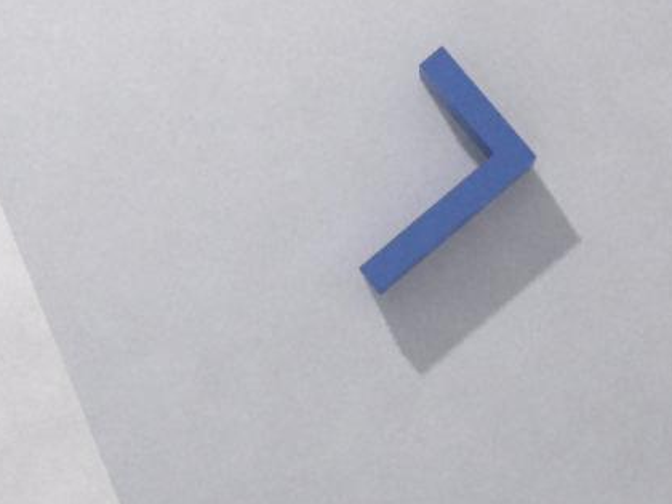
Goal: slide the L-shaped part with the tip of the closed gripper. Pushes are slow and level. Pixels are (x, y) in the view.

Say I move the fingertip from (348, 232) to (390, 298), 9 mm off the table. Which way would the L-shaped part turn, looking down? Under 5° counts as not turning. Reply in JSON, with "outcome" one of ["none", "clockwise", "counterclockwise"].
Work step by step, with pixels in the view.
In the view, it goes mostly down.
The center of mass is at (454, 176).
The push's line passes left of the center of mass.
Pushing down, left of the center of mass, turns it counterclockwise.
Answer: {"outcome": "counterclockwise"}
